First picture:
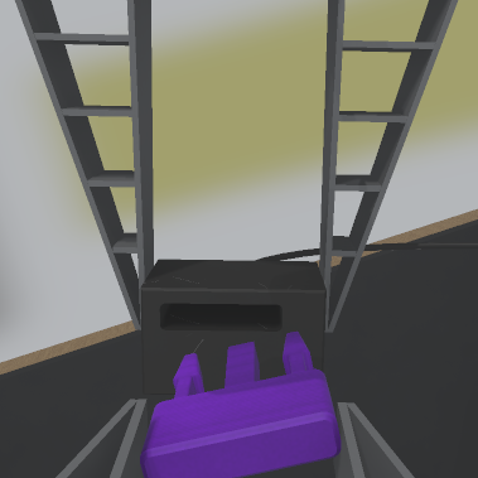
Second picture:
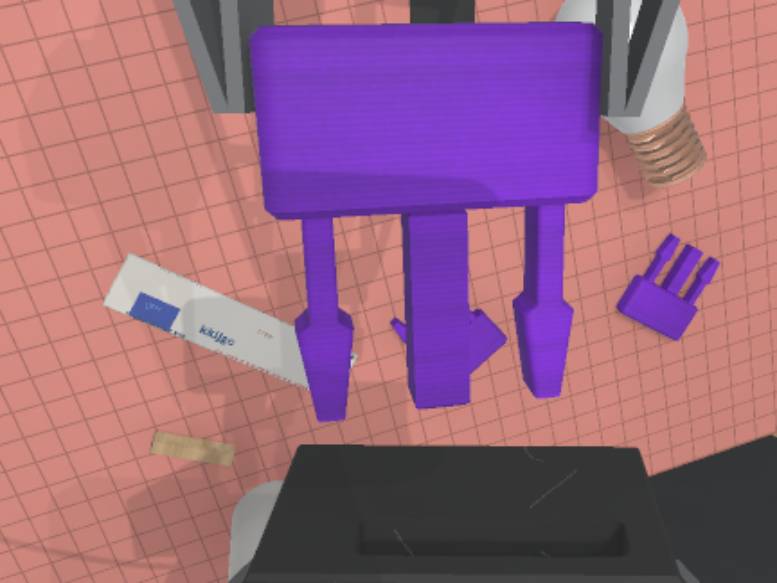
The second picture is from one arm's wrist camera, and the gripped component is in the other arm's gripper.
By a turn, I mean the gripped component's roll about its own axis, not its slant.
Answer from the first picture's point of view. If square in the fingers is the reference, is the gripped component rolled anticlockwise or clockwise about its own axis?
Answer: anticlockwise
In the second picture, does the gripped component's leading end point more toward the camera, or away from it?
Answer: away
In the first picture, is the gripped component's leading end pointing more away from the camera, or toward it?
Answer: away
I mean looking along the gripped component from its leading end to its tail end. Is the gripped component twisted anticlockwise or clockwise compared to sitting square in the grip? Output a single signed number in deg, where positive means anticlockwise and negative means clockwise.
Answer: -13.8
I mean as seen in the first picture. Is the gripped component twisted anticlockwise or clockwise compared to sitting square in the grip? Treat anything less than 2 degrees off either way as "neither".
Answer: anticlockwise
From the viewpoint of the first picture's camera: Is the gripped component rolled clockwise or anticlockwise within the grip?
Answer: anticlockwise
